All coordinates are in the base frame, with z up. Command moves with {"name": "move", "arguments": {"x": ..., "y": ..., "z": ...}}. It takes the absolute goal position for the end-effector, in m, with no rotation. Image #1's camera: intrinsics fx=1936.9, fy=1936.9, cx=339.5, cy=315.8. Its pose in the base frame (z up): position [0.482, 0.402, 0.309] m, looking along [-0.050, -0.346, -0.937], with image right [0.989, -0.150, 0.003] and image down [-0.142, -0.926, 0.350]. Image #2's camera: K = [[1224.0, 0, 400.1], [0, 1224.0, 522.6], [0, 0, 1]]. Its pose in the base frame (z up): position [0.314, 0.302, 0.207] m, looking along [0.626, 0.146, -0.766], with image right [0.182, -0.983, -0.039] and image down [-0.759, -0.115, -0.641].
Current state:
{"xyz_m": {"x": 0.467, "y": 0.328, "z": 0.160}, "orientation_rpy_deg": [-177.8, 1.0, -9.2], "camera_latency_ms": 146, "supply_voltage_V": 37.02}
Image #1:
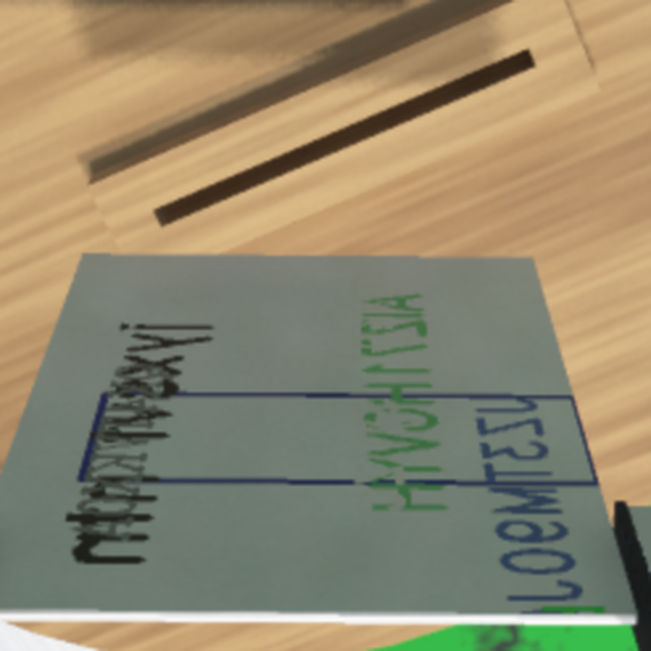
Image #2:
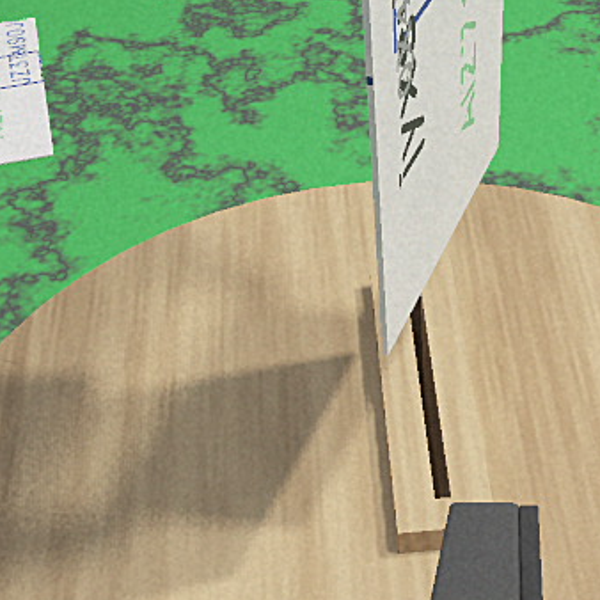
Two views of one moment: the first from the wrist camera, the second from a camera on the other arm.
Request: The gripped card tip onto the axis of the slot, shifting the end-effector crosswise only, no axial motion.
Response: {"name": "move", "arguments": {"x": 0.472, "y": 0.333, "z": 0.160}}
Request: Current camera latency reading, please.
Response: 146 ms
